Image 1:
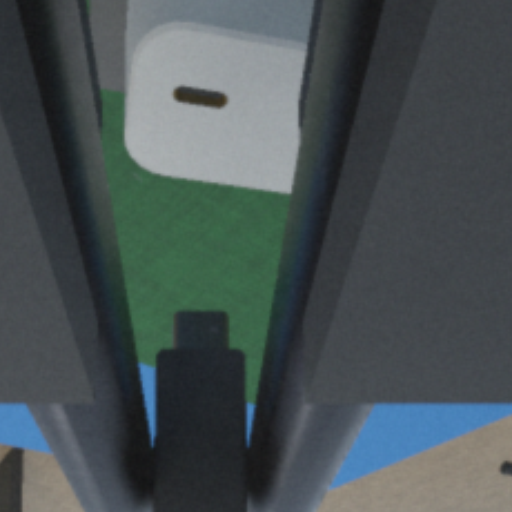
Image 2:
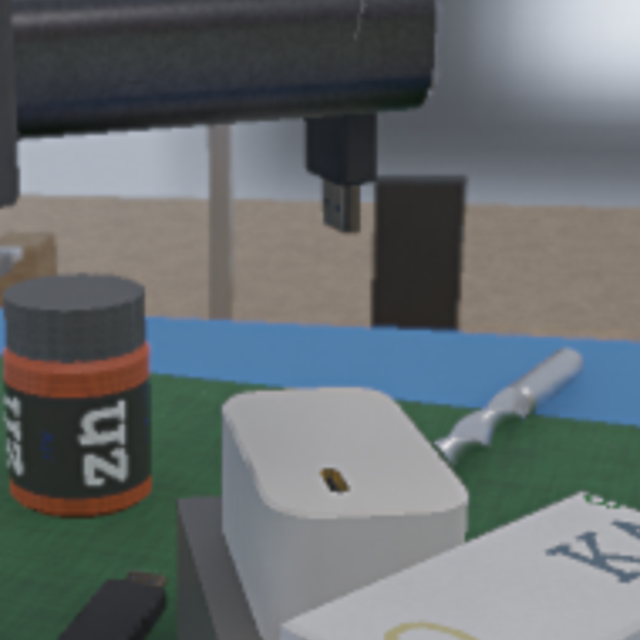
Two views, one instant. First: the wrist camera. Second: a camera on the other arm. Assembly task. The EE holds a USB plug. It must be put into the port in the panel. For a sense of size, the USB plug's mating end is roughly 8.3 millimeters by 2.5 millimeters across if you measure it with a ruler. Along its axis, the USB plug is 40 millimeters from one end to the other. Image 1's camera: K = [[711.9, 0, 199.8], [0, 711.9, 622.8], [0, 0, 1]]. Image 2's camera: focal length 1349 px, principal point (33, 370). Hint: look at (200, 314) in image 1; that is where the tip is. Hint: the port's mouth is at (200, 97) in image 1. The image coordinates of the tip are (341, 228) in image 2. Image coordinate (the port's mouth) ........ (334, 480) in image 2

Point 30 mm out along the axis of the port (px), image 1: (200, 274)
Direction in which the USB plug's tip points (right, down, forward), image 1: [0.00, -0.98, 0.19]
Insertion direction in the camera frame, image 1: [0.00, -0.99, 0.14]
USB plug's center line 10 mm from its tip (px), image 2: (340, 154)
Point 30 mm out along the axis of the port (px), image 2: (340, 276)
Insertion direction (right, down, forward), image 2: [0.05, 0.95, 0.32]
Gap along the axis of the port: 37 mm
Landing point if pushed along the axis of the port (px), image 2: (334, 480)
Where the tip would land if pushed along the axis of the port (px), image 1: (200, 97)
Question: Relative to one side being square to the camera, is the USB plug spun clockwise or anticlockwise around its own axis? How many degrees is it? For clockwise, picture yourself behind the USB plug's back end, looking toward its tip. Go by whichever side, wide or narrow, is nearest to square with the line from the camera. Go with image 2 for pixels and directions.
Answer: 24° anticlockwise
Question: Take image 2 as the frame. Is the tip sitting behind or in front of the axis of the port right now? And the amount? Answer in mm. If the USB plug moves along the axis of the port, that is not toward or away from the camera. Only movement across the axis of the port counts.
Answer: 0 mm
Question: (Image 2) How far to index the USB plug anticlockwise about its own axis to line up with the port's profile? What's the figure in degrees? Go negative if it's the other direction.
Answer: -11
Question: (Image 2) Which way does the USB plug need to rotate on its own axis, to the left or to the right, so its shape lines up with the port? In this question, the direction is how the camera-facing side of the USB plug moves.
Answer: Left
